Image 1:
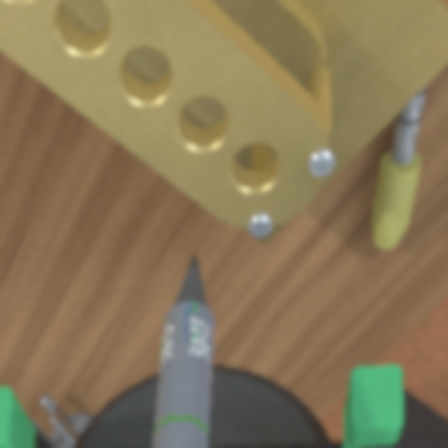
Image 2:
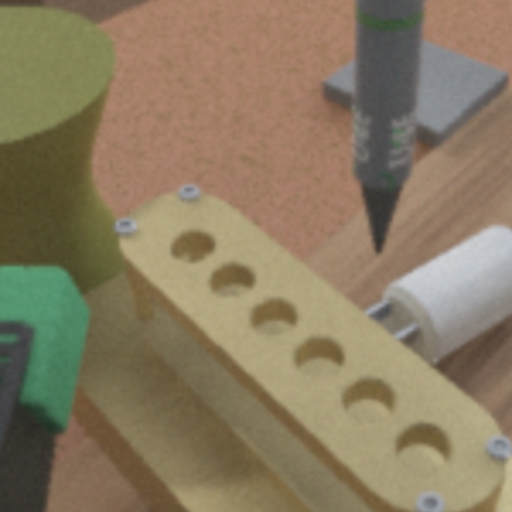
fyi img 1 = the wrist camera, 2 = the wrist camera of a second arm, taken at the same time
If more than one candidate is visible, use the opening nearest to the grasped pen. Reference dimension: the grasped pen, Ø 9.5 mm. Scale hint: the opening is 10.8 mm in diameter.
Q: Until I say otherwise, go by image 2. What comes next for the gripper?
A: It's lined up and straight, so push it straight in.
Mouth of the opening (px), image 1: [202, 124]
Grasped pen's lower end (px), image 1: [194, 257]
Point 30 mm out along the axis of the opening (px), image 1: [196, 216]
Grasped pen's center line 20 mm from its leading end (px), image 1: [189, 330]
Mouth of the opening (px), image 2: [369, 399]
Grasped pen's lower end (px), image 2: [378, 252]
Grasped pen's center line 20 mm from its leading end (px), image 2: [382, 159]
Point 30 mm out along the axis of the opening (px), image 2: [374, 300]
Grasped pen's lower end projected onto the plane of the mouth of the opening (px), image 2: [370, 399]
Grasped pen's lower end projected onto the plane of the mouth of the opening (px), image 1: [203, 124]
